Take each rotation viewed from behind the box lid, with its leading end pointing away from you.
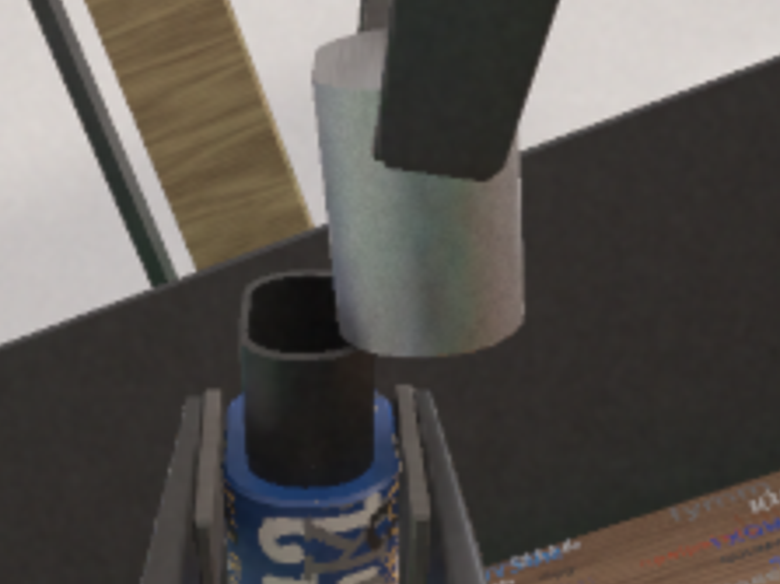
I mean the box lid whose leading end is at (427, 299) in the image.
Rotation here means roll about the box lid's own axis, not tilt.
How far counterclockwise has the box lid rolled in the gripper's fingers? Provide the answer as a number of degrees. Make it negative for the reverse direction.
-3
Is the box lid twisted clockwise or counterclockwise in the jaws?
clockwise
